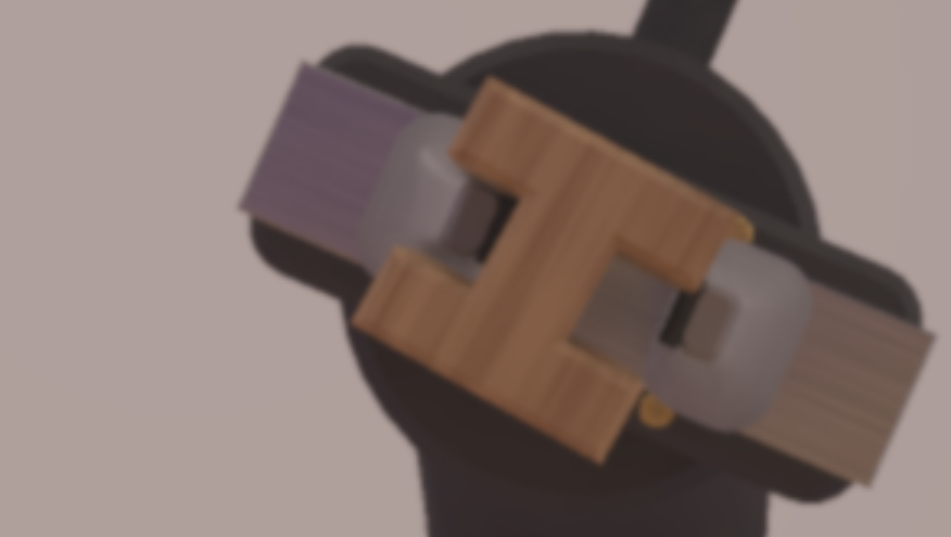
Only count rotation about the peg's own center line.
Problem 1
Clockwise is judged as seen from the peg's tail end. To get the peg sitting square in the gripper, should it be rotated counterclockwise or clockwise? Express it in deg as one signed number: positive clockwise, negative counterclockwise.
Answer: 5
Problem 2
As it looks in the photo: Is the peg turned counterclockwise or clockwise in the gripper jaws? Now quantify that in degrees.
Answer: 5° clockwise
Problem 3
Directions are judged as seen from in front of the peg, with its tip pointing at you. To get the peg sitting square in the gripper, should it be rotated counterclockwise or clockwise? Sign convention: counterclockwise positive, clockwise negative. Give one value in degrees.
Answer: 5
